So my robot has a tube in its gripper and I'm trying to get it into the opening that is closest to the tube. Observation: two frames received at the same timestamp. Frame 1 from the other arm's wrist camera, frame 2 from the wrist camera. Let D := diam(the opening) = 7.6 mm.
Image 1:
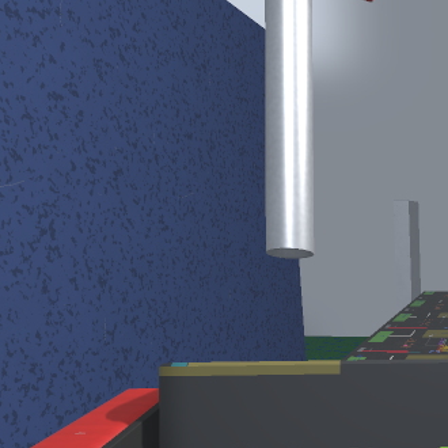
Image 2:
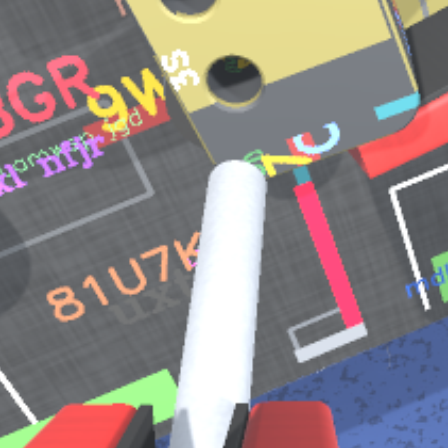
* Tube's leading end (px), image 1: (290, 253)
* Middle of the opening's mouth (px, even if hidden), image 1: (318, 362)
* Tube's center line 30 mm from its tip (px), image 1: (289, 68)
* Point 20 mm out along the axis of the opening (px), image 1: (316, 234)
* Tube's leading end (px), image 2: (237, 184)
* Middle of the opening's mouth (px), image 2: (234, 84)
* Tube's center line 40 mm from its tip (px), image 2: (210, 422)
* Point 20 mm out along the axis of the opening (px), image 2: (230, 165)
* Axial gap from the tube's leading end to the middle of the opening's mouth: 17.3 mm
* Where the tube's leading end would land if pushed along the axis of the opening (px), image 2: (240, 114)
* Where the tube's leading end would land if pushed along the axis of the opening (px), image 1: (291, 363)
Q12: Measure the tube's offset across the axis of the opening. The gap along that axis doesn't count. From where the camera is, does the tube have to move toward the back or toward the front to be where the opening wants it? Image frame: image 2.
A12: front
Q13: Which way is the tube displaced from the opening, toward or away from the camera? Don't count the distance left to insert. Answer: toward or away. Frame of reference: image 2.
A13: away
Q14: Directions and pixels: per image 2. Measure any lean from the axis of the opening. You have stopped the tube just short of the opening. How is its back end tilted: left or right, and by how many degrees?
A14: Left, 3°
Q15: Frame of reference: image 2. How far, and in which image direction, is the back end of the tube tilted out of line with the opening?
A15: 3° to the left
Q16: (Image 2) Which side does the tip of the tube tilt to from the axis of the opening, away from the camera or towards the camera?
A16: Towards
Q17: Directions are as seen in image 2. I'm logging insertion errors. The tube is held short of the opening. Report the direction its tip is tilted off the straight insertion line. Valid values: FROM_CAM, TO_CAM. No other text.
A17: TO_CAM
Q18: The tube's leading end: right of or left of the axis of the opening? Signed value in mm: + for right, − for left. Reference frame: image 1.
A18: -4.1
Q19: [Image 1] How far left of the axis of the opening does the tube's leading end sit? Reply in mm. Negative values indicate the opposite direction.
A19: 4.1
